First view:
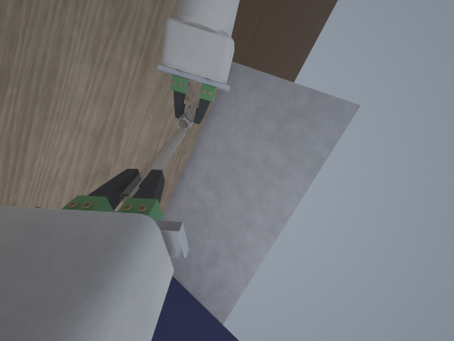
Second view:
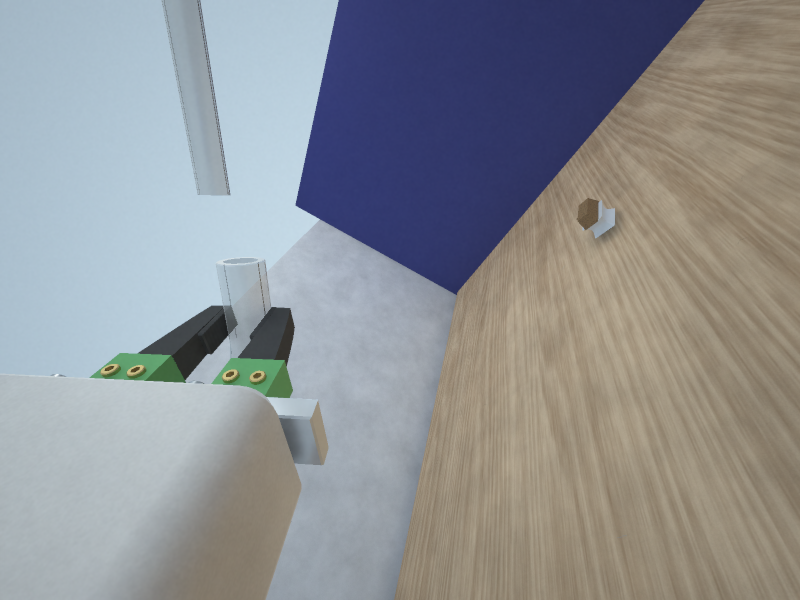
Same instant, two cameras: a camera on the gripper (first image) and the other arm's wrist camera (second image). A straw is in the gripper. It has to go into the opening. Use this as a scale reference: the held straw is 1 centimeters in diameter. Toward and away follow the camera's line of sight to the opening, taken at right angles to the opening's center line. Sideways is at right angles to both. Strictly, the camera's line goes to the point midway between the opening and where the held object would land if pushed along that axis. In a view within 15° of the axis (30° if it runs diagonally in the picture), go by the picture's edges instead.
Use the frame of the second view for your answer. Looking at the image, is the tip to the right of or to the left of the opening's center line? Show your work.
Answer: Tip at (214, 195), opening at (240, 260)
Gap along the axis ≈ 23.1 mm
Pushed straight in, it lands at (225, 260)
Its miss has a component of 15.2 px left
Scale that way ≈ 3.01 px/mm
Offset = 15.2 / 3.01 = 5.0 mm
So: Left
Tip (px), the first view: (181, 132)
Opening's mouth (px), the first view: (183, 124)
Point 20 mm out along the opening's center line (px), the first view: (177, 130)
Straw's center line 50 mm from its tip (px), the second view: (184, 18)
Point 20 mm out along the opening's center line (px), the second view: (232, 204)
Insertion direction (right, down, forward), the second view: [-0.01, 0.95, 0.32]
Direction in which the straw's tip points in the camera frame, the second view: [-0.01, 0.95, 0.32]
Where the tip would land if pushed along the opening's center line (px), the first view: (187, 124)
